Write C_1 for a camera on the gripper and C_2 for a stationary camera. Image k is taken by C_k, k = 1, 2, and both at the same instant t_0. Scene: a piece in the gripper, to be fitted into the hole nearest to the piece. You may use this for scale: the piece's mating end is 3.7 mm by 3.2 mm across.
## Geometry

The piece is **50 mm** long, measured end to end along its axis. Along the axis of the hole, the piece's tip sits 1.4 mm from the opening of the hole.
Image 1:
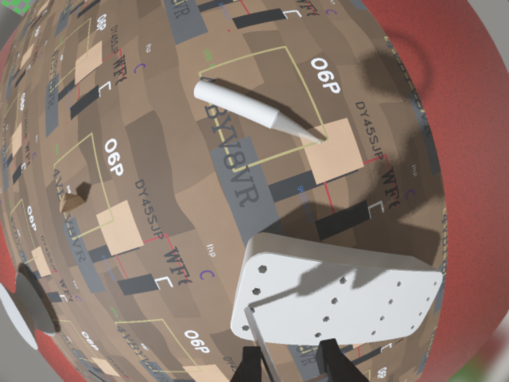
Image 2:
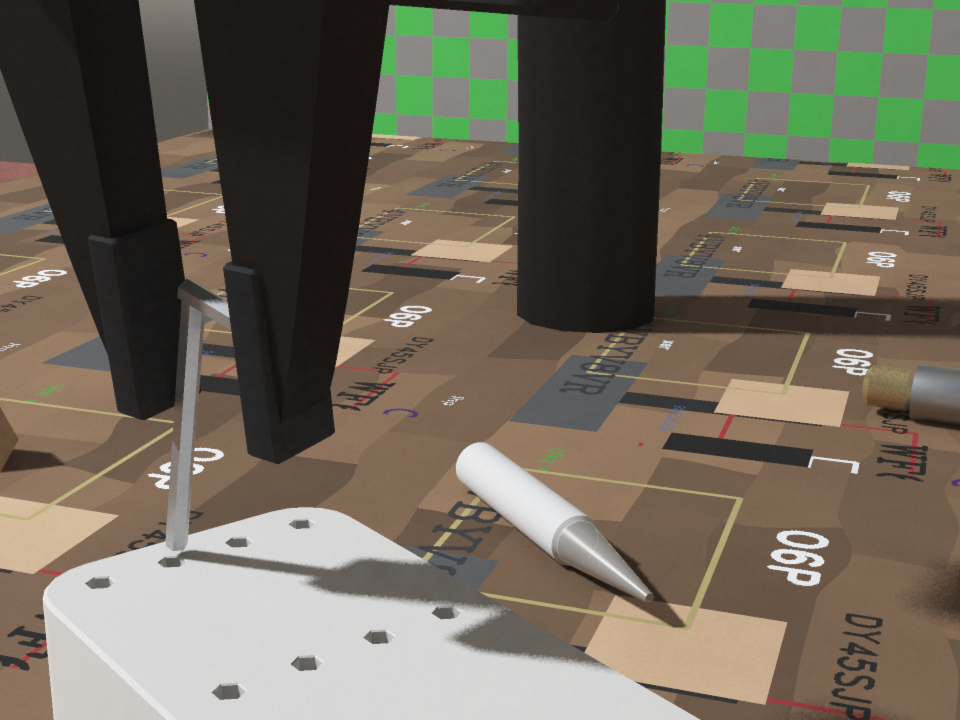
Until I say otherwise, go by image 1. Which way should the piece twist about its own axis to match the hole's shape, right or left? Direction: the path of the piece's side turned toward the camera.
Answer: right
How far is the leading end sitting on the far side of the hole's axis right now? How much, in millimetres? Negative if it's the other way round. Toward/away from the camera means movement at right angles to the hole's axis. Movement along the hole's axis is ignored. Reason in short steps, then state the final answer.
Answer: Image 1: leading end at (247, 309), hole at (251, 311)
Image 2: leading end at (176, 545), hole at (172, 561)
Let g be the gap along the axis, d the offset away from image 1's camera, and s the offset to the right in image 1
s ≈ -1.9 mm
In image 1 it looks -1.0 mm out along the axis: 0.62 g + 0.79 d + 0.01 s = -1.0
In image 2 it looks 2.6 mm out along the axis: 0.91 g - 0.25 d - 0.34 s = 2.6
Solving: g = 1.5 mm, d = -2.4 mm
Answer: -2.4
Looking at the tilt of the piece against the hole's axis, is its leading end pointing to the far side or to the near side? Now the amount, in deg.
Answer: near side, 4°
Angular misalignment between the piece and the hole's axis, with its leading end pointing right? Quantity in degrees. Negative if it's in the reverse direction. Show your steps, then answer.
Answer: Leading end at (247, 309)
30 mm back along its center line: (265, 355)
If it were straight, that would be at (244, 354)
The difference has a component of 21.3 px right
At about 2.71 px/mm, that's 21.3 / 2.71 = 7.9 mm
Its tail end leans asin(7.9 / 30) = 15° that way, so its leading end points left
Answer: -15
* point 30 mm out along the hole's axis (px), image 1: (249, 355)
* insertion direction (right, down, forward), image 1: [0.02, -0.08, 1.00]
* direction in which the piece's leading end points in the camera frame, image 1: [-0.24, -0.15, 0.96]
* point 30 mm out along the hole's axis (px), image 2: (161, 388)
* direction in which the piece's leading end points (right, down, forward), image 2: [-0.16, 0.85, 0.50]
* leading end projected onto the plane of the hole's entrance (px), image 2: (176, 553)
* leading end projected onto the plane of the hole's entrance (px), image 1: (247, 307)
